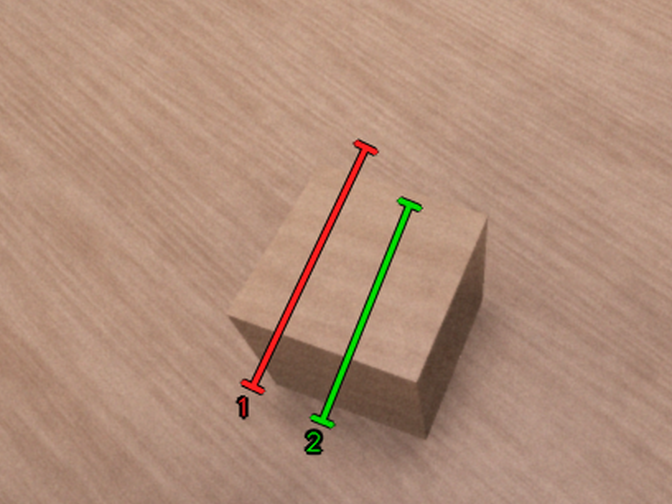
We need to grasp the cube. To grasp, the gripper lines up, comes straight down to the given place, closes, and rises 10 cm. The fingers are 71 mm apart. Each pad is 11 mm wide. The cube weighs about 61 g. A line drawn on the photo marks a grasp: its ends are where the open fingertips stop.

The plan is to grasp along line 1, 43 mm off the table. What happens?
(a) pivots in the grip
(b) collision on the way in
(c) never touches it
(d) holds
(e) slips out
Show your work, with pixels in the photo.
Open fingertips: [252, 386] and [365, 147]
Way in: clear.
The fingers overlap it by 3 mm from their tips.
Width at the pads: 47 mm
Once gripped, the pads press on it head-on.
Weight: about 61 g
Center of mass: [374, 306], 14 mm horizontally from the middle of where it's gripped
The pads can hold that.
Answer: d
